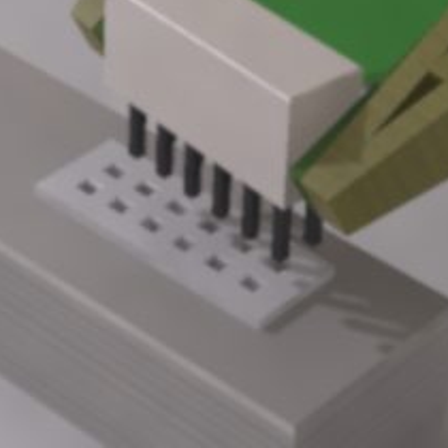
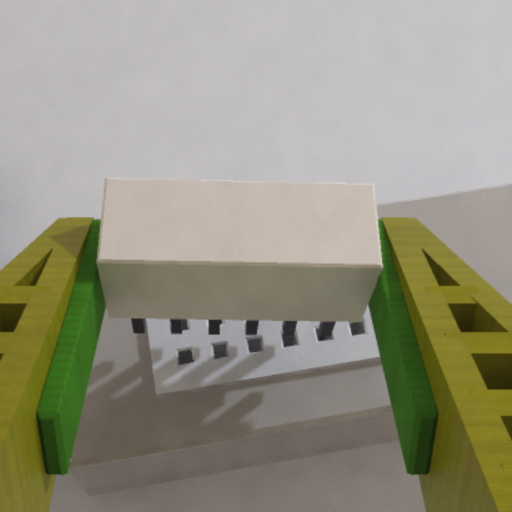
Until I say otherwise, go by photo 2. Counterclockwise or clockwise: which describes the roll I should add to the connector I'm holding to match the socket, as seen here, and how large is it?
Counterclockwise, 10°.
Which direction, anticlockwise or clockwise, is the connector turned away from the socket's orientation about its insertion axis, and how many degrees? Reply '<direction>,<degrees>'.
clockwise,10
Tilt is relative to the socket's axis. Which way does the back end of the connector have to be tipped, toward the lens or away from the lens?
Toward the lens
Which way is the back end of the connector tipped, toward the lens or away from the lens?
Away from the lens
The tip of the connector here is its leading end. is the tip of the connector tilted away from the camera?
no
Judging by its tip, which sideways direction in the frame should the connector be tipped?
Right
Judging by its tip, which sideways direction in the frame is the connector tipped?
Left
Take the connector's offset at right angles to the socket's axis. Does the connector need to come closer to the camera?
No.
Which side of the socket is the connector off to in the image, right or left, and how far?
Left, 5.2 mm
